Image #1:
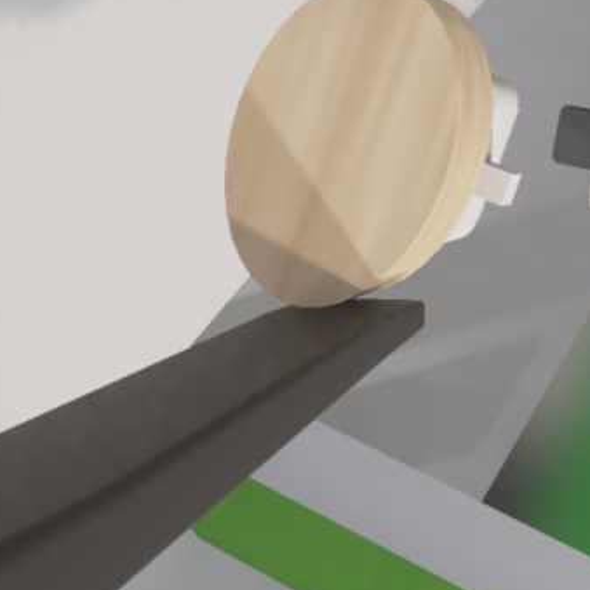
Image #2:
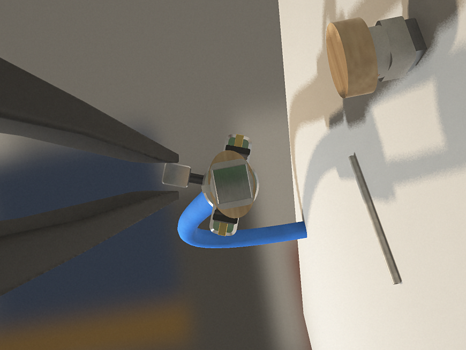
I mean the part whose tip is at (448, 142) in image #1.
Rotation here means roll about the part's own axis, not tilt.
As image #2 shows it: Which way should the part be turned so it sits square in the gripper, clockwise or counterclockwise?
Clockwise
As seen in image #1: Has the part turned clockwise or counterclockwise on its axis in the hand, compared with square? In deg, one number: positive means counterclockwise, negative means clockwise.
-21
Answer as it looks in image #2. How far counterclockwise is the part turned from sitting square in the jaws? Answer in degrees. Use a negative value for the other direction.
+21
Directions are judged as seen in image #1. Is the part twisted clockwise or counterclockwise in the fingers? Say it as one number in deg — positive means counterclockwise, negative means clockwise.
-21
